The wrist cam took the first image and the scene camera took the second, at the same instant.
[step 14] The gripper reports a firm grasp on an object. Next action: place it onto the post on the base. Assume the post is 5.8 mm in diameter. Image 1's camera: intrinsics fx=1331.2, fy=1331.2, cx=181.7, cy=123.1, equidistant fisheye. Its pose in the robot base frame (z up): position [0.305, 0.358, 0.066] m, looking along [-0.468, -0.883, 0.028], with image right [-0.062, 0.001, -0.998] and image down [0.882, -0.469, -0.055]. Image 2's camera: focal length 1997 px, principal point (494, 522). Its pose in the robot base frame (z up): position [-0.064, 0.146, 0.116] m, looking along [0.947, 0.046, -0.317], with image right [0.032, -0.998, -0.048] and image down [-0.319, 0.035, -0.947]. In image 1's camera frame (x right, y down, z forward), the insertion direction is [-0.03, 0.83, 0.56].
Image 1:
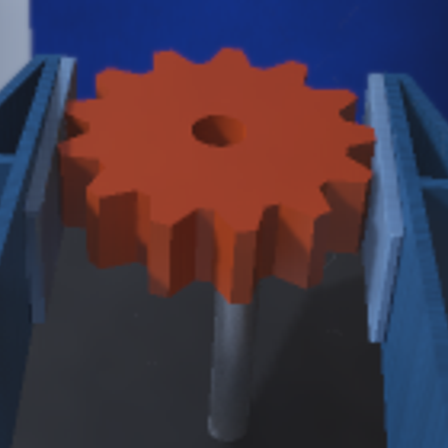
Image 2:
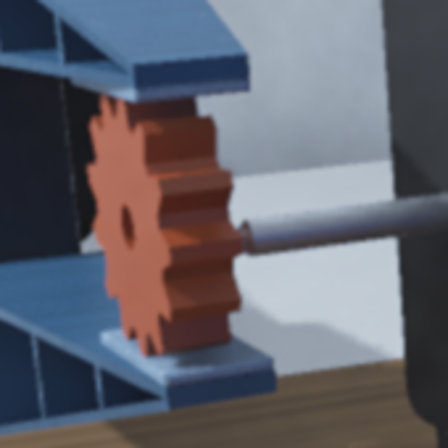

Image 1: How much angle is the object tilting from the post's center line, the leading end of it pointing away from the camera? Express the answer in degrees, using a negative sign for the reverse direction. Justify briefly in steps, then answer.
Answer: Leading end at (215, 200)
10 mm back along its center line: (218, 135)
If it were straight, that would be at (218, 135)
The difference has a component of 0.0 px closer to the camera
At about 4.57 px/mm, that's 0.0 / 4.57 = 0.0 mm
Its tail end leans asin(0.0 / 10) = 0° that way
Answer: 0
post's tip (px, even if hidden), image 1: (242, 236)
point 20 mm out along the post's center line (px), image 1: (251, 108)
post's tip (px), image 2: (239, 239)
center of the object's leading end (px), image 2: (197, 218)
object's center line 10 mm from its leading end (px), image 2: (133, 226)
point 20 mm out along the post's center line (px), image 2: (111, 256)
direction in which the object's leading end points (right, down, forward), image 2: [0.90, -0.18, 0.41]
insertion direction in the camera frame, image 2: [0.90, -0.18, 0.41]
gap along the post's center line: 6.1 mm
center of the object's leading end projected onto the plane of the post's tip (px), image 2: (236, 213)
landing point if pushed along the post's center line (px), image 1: (213, 237)

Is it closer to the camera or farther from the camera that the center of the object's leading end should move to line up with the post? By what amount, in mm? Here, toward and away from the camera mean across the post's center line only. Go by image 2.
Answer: farther, 0.1 mm
